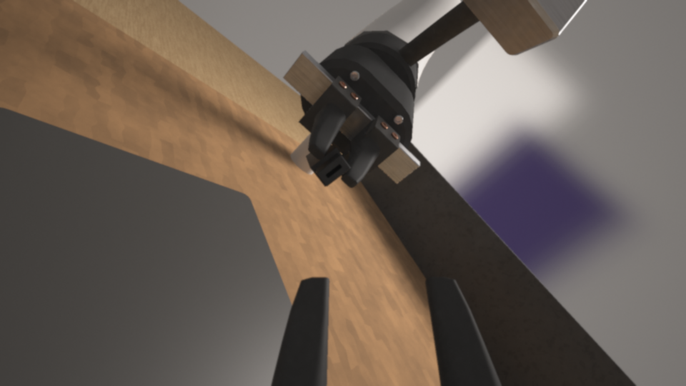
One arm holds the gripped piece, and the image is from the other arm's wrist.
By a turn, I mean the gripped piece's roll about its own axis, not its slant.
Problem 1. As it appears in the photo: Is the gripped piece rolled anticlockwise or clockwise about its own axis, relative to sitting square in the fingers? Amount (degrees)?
Clockwise, 11°
